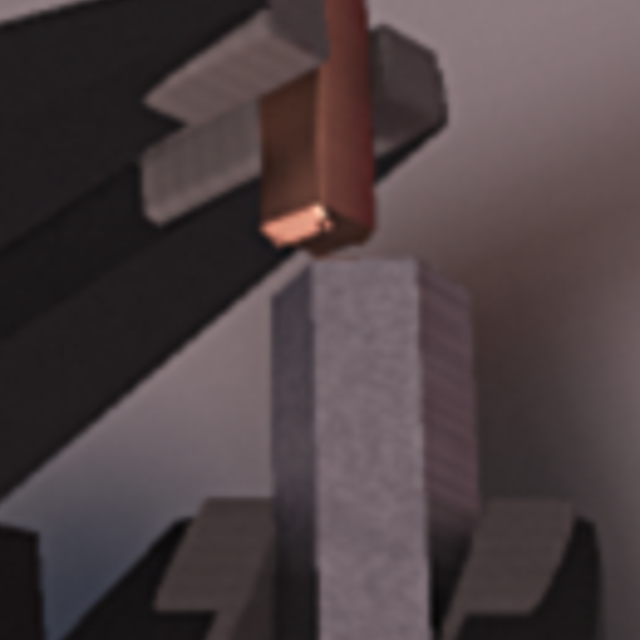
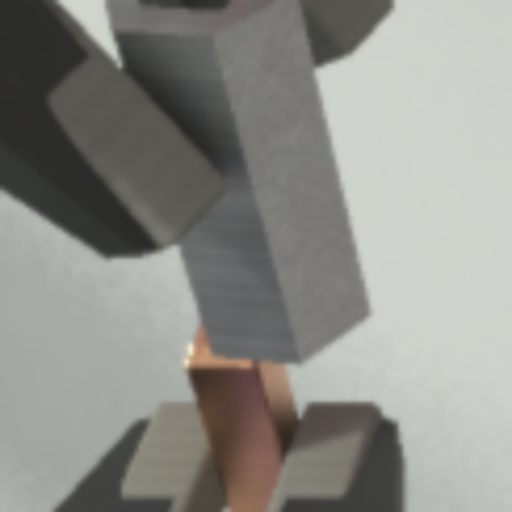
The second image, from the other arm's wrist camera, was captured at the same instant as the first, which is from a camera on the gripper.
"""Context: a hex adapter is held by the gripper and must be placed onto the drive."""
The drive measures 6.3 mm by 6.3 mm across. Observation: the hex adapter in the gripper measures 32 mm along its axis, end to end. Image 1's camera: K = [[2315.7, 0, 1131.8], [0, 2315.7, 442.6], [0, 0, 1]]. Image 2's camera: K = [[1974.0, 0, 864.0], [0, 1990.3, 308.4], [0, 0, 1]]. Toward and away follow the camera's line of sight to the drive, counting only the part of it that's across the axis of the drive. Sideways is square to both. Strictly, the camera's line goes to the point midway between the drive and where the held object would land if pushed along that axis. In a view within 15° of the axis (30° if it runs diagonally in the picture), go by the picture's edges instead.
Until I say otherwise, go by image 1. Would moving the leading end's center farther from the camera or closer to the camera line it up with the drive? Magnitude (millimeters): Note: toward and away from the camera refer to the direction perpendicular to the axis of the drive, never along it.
4.1 mm closer

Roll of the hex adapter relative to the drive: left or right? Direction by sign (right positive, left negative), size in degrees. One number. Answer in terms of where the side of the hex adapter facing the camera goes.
8

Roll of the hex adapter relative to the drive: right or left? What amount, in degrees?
8 degrees right
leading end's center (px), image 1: x=370, y=291
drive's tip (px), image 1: x=320, y=244
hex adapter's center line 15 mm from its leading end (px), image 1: x=375, y=466
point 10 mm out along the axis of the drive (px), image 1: x=324, y=362
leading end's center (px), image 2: x=286, y=310
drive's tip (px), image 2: x=226, y=330
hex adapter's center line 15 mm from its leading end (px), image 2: x=247, y=168
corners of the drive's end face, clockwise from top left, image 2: x=203, y=309, x=263, y=310, x=249, y=351, x=187, y=351
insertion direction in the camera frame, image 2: [-0.01, 0.75, 0.67]
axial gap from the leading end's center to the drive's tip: 2.3 mm
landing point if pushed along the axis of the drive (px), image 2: x=291, y=330
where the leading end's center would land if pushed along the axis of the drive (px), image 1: x=369, y=265

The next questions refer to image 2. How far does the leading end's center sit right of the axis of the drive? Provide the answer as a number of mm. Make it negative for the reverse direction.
5.1

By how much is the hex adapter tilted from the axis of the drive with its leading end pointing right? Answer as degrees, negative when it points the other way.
1

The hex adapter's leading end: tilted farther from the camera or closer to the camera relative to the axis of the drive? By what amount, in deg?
1 degree closer
